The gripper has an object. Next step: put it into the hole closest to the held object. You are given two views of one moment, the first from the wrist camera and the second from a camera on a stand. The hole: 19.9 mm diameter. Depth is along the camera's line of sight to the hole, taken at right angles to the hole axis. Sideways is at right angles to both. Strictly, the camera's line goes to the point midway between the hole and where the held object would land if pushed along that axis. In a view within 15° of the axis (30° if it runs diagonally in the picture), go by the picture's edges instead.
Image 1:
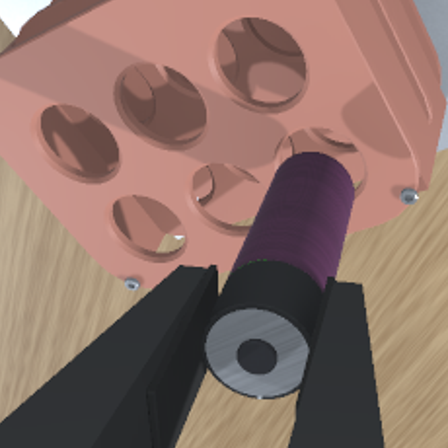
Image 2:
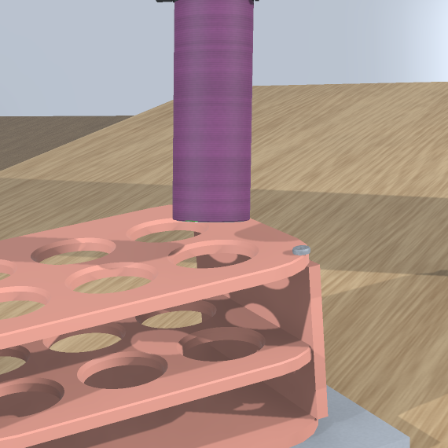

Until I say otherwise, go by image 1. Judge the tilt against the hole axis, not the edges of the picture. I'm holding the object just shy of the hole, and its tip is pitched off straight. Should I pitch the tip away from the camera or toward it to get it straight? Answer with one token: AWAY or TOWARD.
TOWARD
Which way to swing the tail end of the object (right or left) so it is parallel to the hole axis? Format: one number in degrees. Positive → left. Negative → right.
1
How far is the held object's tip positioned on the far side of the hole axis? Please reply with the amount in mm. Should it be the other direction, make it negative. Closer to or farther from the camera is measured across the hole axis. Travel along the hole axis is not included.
0
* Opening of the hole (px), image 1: [320, 168]
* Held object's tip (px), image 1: [313, 190]
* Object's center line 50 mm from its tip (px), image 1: [274, 305]
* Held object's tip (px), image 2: [210, 220]
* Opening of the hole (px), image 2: [212, 253]
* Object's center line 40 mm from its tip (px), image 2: [213, 48]
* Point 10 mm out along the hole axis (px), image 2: [209, 213]
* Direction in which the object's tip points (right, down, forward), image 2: [0.00, 0.99, 0.12]
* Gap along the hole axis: 8 mm
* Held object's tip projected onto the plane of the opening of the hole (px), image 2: [213, 253]
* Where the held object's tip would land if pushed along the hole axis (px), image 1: [321, 169]
